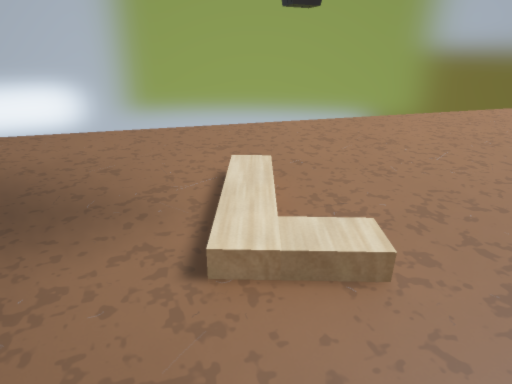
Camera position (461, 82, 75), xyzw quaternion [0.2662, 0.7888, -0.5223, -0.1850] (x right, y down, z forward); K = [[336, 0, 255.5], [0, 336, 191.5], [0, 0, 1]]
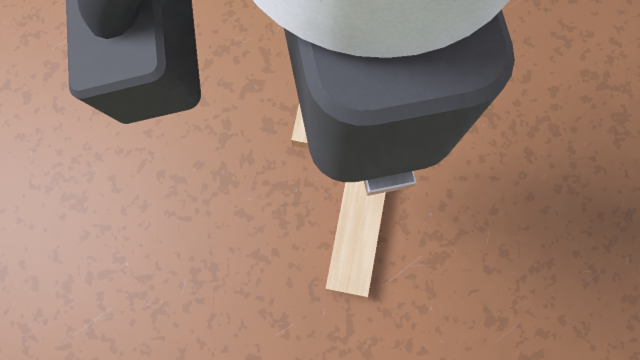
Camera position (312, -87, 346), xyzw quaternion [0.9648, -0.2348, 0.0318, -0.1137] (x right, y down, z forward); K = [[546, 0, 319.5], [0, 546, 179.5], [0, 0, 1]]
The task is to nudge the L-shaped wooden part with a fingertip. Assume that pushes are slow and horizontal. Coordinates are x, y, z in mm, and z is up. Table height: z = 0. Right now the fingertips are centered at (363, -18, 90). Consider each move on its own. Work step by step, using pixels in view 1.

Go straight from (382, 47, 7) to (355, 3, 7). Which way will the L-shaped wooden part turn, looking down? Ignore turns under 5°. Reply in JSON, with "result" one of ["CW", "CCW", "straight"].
Center of mass: (265, 208)
Path: (394, 309) to (335, 224)
Looking along the push, its line passes 28 mm right of the center of mass.
Pushing on the right turns it counterclockwise.
Answer: {"result": "CCW"}

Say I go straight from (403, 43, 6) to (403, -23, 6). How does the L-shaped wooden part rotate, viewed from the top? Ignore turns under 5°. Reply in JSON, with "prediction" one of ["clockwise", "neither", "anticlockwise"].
Center of mass: (265, 208)
Path: (336, 337) to (206, 234)
Looking along the push, its line passes 35 mm left of the center of mass.
Pushing on the left turns it clockwise.
Answer: {"prediction": "clockwise"}

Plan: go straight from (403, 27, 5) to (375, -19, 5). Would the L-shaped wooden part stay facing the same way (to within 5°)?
Center of mass: (265, 208)
Path: (293, 306) to (268, 222)
The line of the push goes through the center of mass.
That leaves almost no lever to turn it.
Answer: Yes.

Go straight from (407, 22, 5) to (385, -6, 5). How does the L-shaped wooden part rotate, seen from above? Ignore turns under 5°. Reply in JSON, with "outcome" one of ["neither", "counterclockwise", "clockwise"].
Center of mass: (265, 208)
Path: (272, 302) to (268, 240)
The line of the push goes through the center of mass.
That leaves almost no lever to turn it.
Answer: {"outcome": "neither"}

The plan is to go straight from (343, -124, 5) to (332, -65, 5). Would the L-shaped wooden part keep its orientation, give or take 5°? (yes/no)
Center of mass: (265, 208)
Path: (208, 155) to (273, 174)
Looking along the push, its line passes 43 mm left of the center of mass.
Pushing on the left turns it clockwise.
Answer: no

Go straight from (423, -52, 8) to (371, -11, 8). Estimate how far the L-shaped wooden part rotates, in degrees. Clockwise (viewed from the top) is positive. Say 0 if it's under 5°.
Center of mass: (265, 208)
Path: (132, 218) to (286, 220)
Looking along the push, its line passes 15 mm right of the center of mass.
Pushing on the right turns it counterclockwise.
Answer: -29

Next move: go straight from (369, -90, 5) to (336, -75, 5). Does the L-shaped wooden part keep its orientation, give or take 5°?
Center of mass: (265, 208)
Path: (199, 175) to (257, 171)
Looking along the push, its line passes 57 mm left of the center of mass.
Pushing on the left turns it clockwise.
Answer: No.
